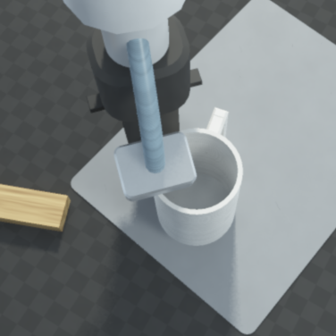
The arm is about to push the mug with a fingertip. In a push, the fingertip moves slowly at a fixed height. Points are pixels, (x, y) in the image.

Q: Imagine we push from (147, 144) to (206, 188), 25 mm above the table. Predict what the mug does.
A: It slides, and turns clockwise by about 25° (seen from above).
